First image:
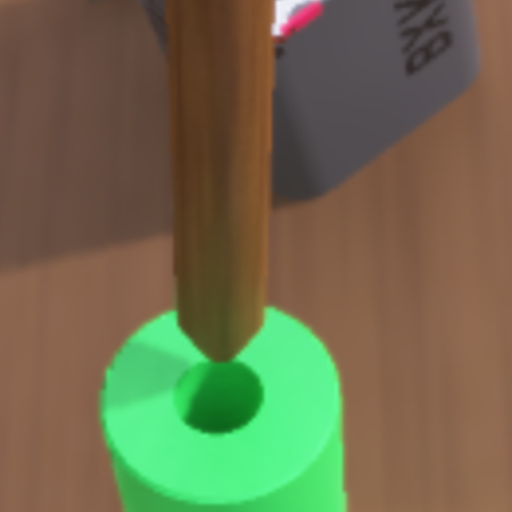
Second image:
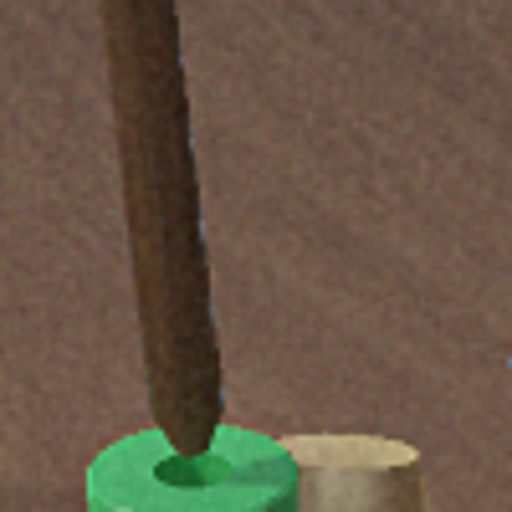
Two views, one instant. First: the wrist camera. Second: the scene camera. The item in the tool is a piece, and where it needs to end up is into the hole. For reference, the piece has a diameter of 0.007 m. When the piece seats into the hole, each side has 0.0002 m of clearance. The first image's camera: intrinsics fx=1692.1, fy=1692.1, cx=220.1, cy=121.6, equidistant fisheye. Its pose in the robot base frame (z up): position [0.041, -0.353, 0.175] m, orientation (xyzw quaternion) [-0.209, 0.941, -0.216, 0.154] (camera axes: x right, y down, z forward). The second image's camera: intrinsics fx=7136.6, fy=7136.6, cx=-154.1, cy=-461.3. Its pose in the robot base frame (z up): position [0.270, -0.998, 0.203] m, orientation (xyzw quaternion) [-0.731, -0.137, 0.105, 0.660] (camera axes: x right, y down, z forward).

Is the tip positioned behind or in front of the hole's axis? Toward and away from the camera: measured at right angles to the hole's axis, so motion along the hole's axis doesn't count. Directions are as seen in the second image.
In front

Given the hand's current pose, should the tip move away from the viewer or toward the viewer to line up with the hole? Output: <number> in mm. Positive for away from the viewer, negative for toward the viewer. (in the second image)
2.5

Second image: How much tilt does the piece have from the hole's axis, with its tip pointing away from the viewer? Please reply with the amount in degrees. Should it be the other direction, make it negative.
3.7

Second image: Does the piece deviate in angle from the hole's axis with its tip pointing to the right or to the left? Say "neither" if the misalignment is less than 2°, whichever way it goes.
Right

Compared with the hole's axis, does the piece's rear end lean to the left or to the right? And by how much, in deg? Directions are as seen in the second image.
Left, 3.9°
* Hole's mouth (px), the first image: (218, 395)
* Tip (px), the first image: (220, 346)
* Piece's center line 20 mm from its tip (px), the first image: (220, 177)
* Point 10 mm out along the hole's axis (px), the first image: (207, 326)
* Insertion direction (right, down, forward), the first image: [0.08, 0.66, 0.75]
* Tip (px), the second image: (192, 448)
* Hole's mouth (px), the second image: (192, 470)
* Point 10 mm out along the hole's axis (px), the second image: (188, 372)
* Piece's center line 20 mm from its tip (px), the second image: (168, 257)
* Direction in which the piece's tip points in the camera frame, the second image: [0.13, 0.91, 0.39]
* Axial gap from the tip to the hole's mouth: 3.5 mm
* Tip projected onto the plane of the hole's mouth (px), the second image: (194, 482)
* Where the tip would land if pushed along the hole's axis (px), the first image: (224, 370)
